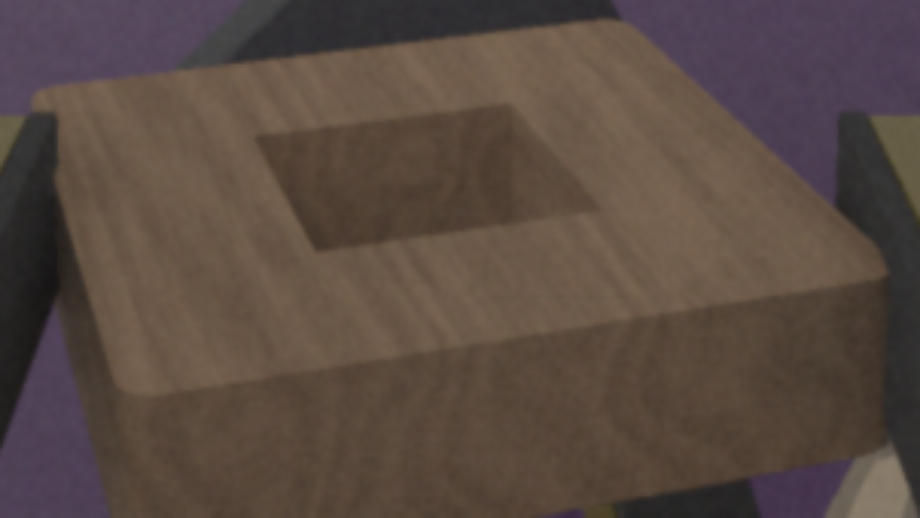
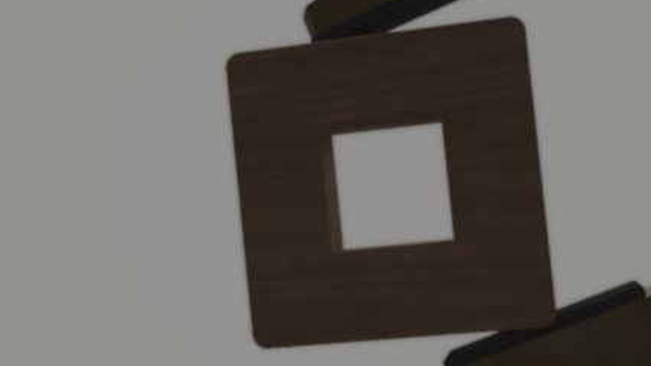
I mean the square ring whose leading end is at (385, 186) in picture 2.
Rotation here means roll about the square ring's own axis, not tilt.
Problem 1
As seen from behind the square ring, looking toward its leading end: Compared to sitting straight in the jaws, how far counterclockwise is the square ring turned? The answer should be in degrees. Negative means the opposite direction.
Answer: 17
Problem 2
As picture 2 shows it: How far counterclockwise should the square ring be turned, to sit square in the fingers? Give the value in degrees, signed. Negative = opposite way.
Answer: 17
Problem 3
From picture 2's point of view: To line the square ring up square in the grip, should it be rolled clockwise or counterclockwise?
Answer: counterclockwise
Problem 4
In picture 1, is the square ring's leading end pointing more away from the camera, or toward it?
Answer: away
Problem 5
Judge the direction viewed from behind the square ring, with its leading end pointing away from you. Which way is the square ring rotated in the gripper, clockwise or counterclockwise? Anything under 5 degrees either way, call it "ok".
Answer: counterclockwise
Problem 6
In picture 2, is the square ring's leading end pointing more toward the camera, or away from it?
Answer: toward
